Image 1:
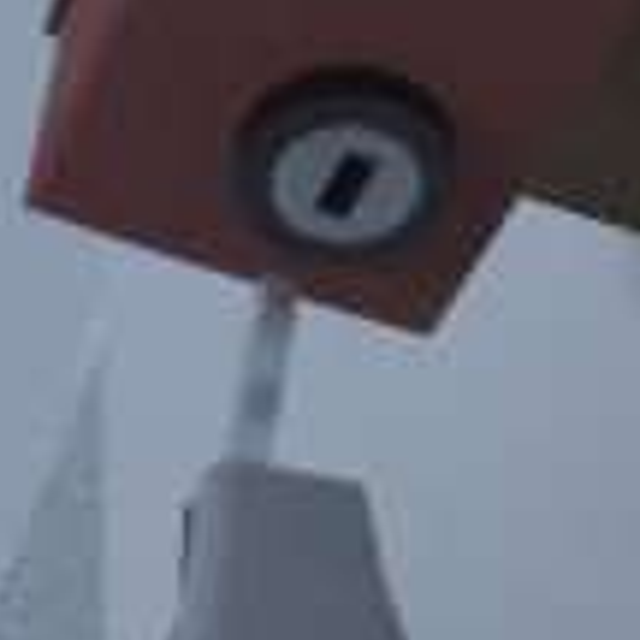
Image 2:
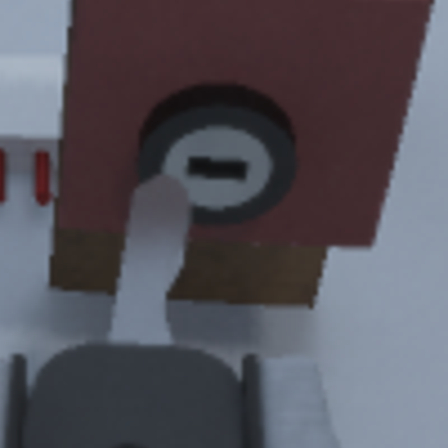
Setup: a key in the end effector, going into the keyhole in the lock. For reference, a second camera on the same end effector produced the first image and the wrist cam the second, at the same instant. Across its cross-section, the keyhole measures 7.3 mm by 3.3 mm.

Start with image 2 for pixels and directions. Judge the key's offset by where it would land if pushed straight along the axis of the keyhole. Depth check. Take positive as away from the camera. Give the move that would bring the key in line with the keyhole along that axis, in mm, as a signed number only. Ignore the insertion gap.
+4.3
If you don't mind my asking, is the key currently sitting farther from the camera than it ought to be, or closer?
closer
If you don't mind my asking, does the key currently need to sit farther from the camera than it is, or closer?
farther
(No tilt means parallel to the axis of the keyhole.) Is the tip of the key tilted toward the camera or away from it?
away
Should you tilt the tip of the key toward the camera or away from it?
toward
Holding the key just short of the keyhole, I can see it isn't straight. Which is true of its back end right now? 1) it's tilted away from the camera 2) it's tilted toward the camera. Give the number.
2
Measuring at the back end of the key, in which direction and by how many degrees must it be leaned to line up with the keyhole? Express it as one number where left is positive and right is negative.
-3°
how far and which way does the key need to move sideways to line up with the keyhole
5.9 mm right
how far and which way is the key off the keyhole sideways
5.9 mm left
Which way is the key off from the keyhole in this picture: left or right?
left
